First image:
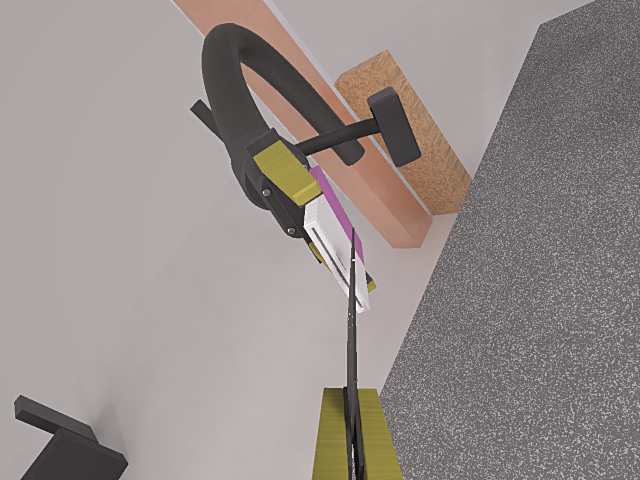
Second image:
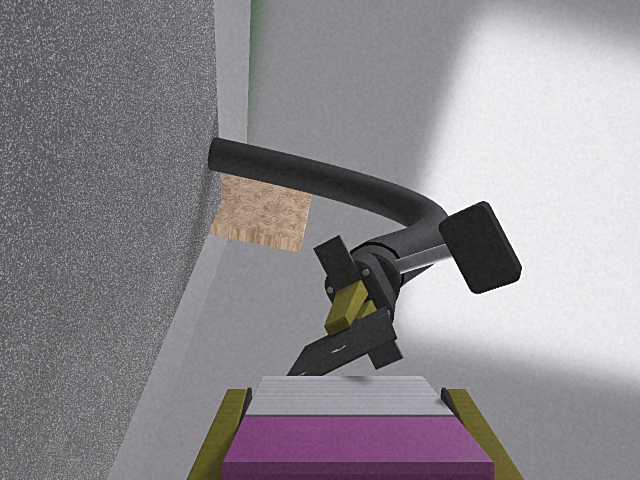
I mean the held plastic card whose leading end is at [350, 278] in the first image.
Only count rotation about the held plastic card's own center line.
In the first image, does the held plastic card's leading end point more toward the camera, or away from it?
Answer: away
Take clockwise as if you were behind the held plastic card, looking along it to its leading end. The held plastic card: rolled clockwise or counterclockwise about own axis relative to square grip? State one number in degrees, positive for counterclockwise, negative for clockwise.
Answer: -0.1
